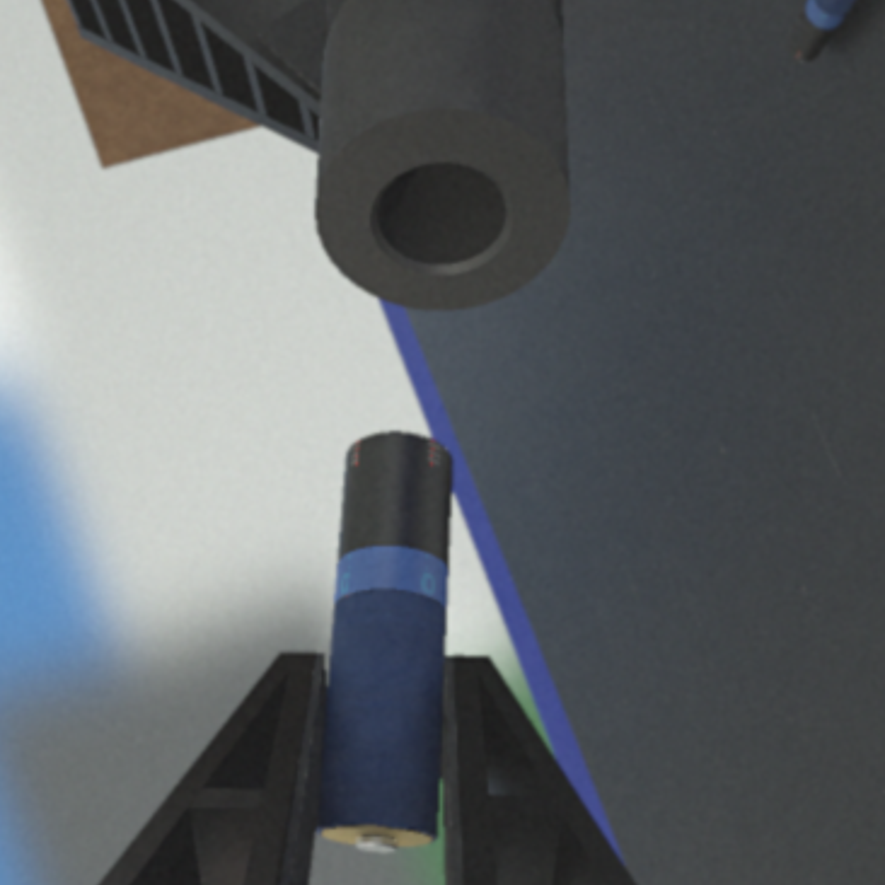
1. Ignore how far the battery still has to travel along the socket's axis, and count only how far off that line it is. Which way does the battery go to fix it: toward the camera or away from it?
Toward the camera, 16.3 mm.
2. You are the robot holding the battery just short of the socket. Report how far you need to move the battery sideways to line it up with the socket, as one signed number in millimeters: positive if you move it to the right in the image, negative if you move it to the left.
+4.8 mm
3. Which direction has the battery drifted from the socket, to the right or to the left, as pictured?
It has drifted to the left.
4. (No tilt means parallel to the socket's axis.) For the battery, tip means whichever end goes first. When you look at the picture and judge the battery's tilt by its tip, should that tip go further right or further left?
The tip should go further left.
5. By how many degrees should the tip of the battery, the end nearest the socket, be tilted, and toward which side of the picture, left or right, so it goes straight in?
1.8° to the left
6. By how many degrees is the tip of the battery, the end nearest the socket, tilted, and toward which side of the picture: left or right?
1.8° to the right
